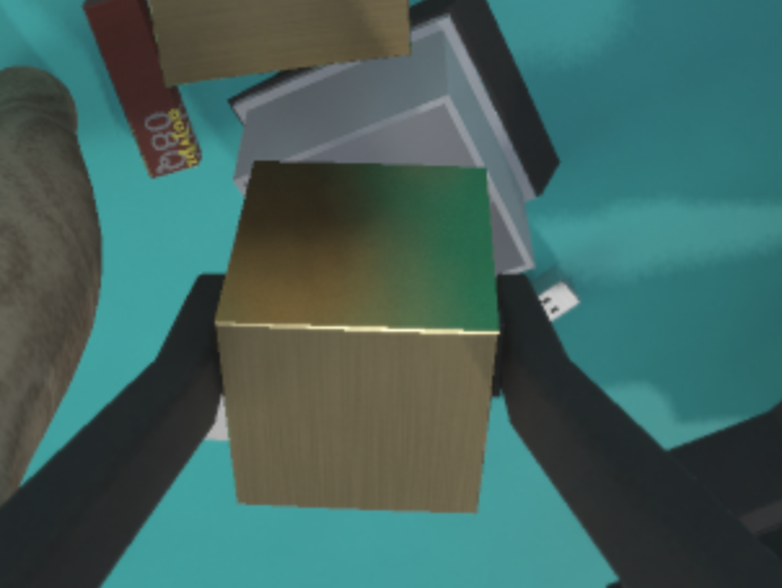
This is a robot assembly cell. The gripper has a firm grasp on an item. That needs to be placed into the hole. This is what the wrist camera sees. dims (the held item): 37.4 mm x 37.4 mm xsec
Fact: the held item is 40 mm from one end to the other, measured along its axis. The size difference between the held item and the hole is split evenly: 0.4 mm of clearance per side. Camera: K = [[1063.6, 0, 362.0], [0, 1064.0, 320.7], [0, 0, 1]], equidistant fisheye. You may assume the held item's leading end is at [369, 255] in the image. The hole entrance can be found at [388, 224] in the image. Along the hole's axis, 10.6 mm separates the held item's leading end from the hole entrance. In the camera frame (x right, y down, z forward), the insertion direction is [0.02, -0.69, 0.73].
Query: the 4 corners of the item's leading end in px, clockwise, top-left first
[253, 159], [486, 166], [471, 340], [266, 333]
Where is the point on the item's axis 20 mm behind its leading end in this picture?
[363, 332]
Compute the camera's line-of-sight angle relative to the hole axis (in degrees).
38
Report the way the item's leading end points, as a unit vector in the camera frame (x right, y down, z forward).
[0.05, -0.65, 0.76]
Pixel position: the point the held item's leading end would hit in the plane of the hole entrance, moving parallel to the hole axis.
[370, 217]
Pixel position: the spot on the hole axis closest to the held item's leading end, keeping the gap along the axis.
[388, 262]
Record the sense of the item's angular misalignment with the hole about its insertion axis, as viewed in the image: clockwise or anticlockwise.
clockwise
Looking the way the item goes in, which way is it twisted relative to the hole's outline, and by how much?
Clockwise, 26°
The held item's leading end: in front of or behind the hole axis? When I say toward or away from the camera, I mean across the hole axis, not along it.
In front
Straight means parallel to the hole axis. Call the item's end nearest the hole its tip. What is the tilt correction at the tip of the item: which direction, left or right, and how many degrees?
Left, 2°
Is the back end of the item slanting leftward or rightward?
It slants leftward.
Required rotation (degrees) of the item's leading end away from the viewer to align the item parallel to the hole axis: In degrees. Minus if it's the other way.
-3
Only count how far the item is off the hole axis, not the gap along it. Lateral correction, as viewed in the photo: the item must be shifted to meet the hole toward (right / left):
Right
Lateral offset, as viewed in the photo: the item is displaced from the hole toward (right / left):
Left
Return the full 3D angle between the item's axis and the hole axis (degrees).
3
